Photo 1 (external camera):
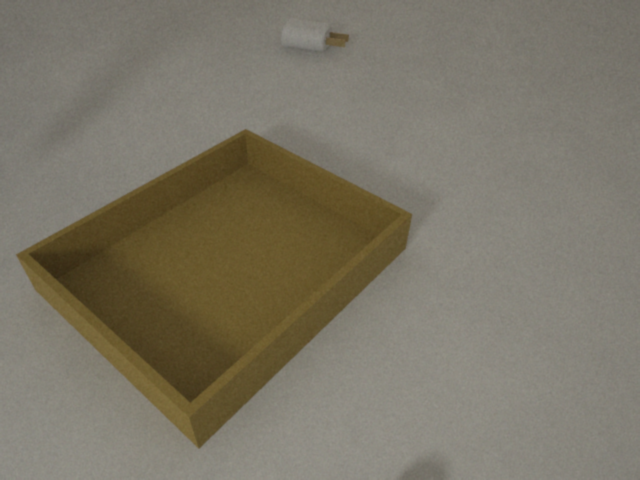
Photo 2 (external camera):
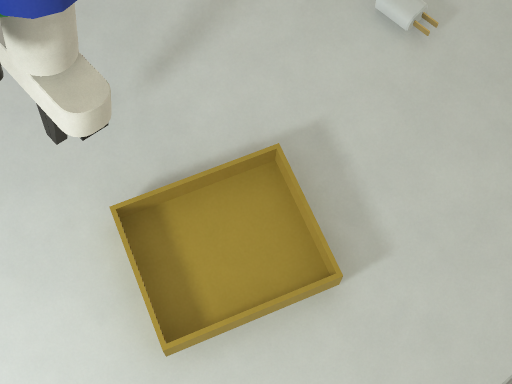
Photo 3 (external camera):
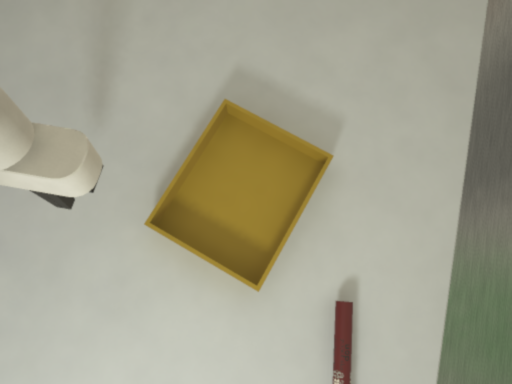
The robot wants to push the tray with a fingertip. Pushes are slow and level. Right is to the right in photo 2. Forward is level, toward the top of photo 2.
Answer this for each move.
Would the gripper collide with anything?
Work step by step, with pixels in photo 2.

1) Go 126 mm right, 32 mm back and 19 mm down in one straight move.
Path of the gripper's tip: (56, 136) to (217, 183)
Height above the table: 52 mm to 34 mm
Nothing is in the way.
Answer: No.
